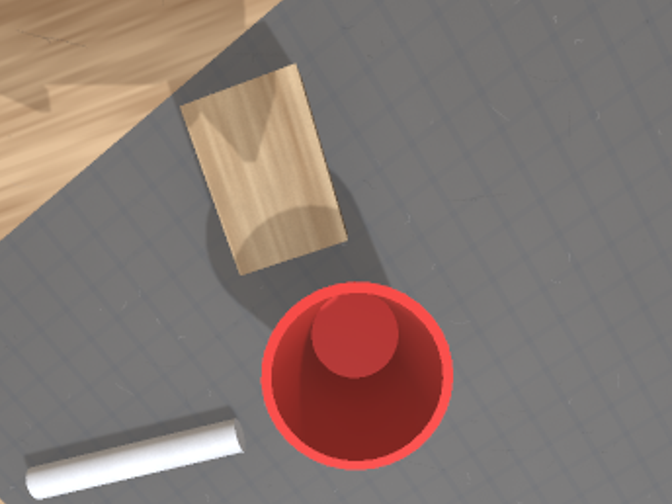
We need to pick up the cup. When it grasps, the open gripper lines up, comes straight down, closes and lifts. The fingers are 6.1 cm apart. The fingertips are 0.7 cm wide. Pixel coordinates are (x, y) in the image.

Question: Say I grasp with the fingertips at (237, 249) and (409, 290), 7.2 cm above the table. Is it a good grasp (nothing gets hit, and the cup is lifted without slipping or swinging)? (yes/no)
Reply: no
